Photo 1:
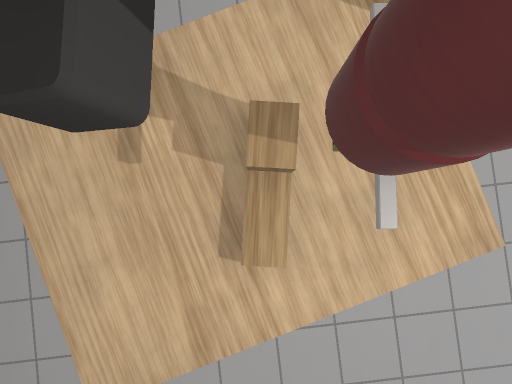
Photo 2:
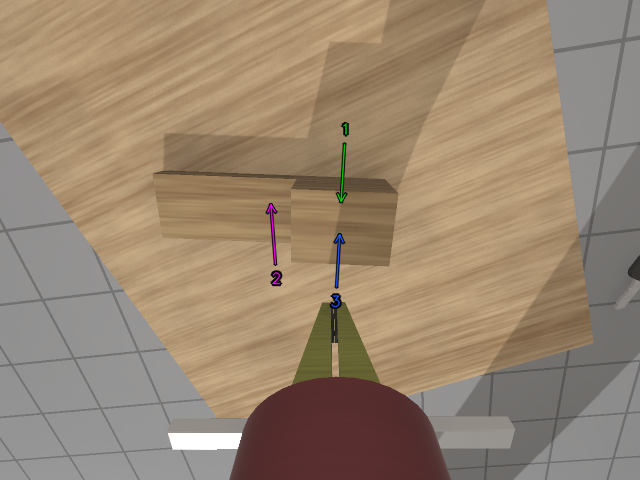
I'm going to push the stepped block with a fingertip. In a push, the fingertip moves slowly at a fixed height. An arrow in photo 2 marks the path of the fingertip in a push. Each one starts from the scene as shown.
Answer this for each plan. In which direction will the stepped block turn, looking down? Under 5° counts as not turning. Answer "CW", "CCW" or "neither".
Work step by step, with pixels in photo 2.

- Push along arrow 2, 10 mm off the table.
Center of mass: [301, 214]
Path: [275, 264] to [270, 204]
Looking along the push, its line passes 19 mm left of the center of mass.
Pushing on the left turns it clockwise.
Answer: CW

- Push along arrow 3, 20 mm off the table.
Center of mass: [301, 214]
Path: [336, 287] to [339, 234]
Looking along the push, its line passes 22 mm right of the center of mass.
Pushing on the right turns it counterclockwise.
Answer: CCW
